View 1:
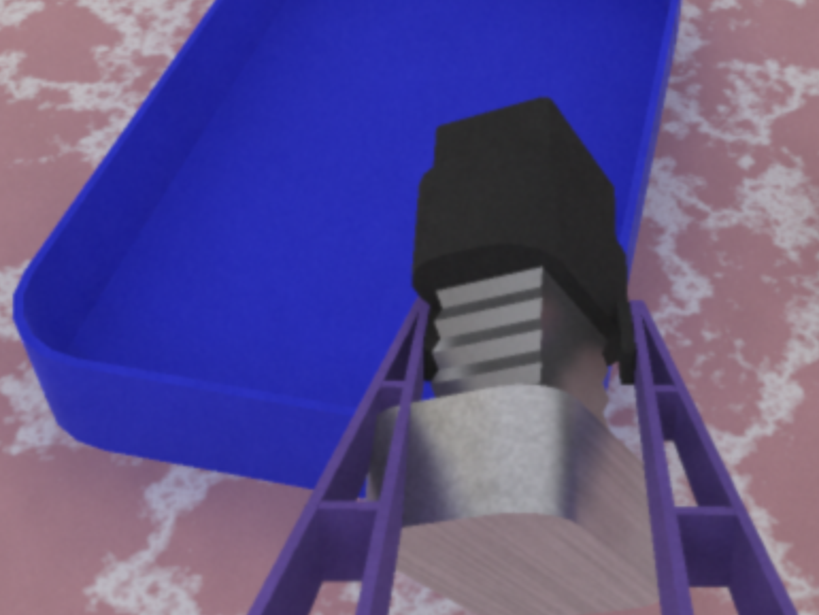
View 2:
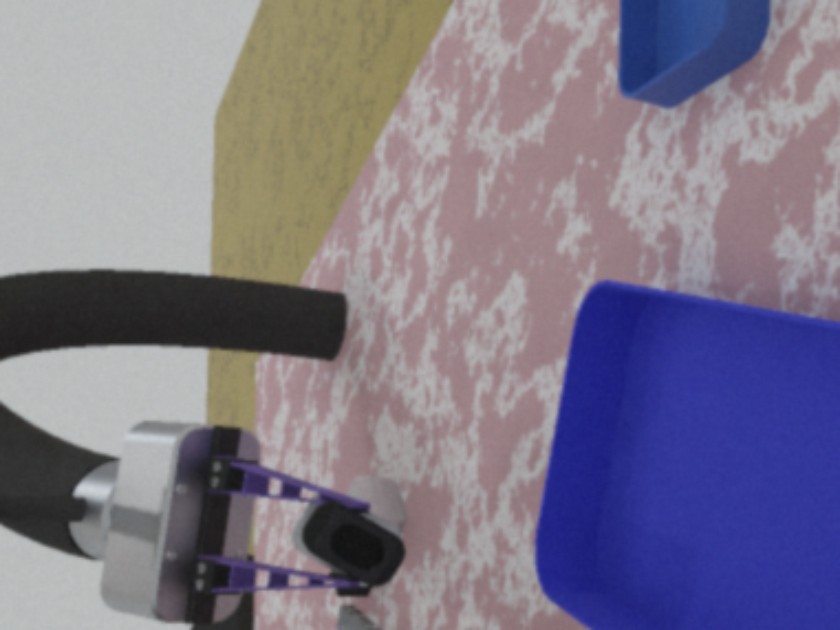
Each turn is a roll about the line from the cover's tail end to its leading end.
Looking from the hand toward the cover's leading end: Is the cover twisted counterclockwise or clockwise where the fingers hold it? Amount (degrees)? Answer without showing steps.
26° counterclockwise
